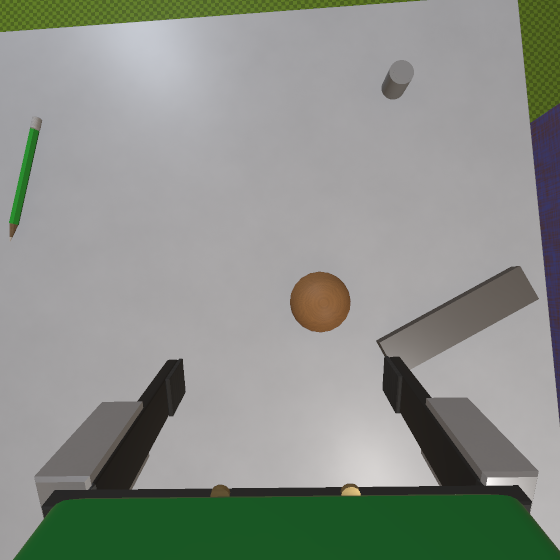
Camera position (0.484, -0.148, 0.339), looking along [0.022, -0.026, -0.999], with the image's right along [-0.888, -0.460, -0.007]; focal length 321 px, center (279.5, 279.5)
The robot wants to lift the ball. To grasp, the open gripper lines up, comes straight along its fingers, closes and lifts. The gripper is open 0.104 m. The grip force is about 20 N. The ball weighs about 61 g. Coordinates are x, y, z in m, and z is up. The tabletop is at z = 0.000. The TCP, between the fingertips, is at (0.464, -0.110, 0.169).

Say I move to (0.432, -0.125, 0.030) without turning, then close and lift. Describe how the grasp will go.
It slips out as the fingers close.
